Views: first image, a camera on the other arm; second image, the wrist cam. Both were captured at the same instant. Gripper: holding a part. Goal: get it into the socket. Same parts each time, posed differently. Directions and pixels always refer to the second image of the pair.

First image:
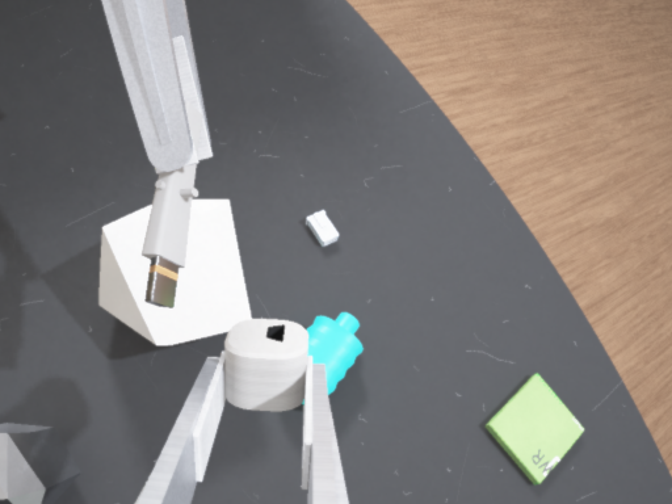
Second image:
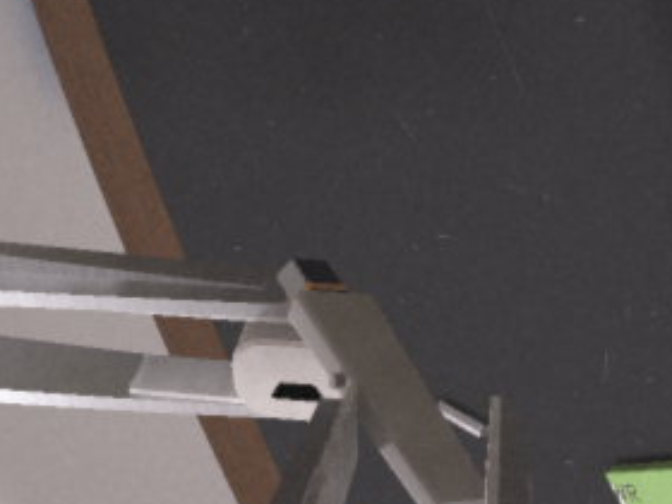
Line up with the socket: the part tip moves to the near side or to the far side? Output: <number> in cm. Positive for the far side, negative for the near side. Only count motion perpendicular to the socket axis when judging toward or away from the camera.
3.42
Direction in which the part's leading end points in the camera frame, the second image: [-0.46, -0.53, 0.71]

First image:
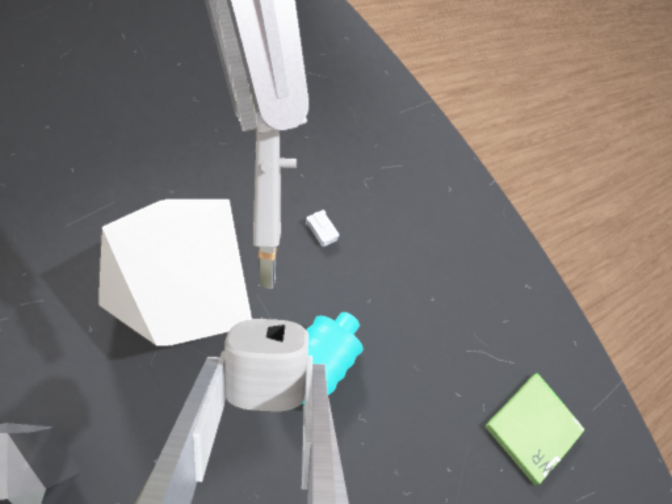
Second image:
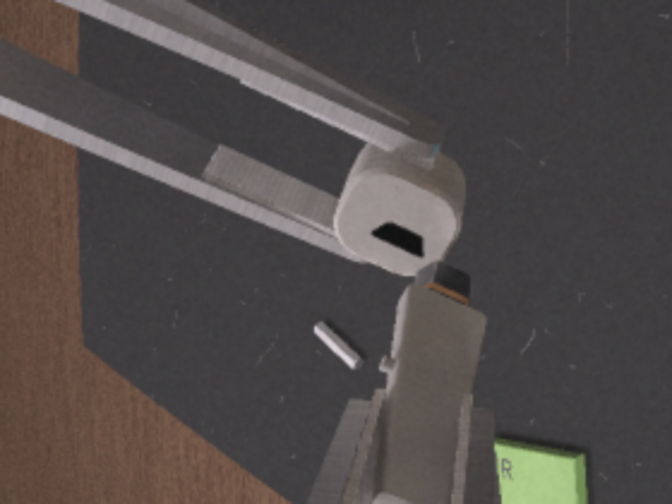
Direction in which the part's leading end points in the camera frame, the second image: [0.08, -0.50, 0.86]

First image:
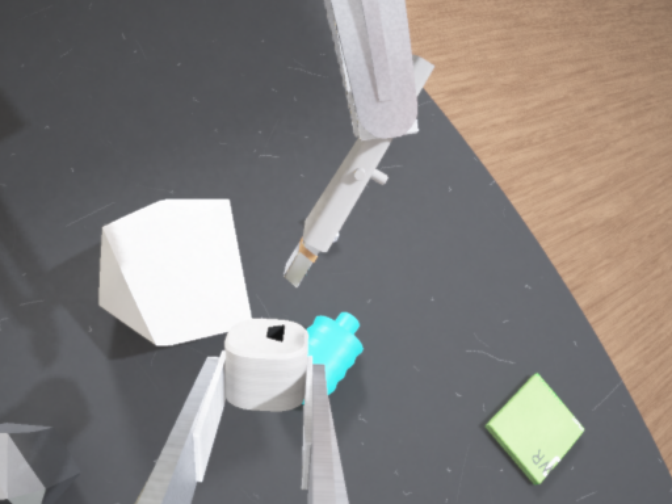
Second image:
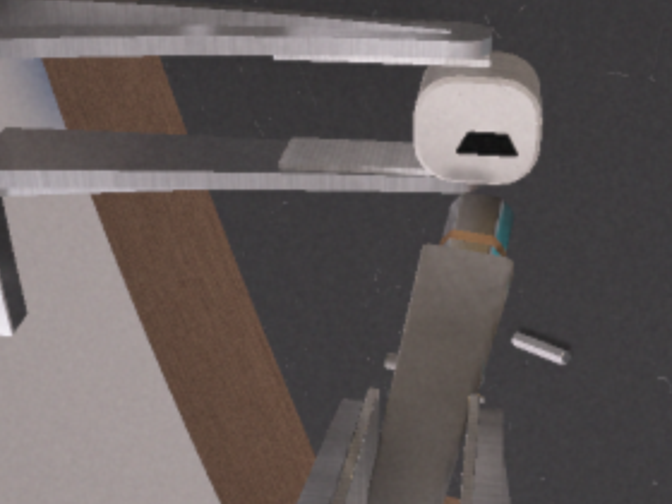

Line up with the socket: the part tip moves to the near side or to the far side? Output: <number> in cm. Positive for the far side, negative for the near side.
-0.37
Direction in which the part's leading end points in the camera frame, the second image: [0.22, -0.82, 0.53]
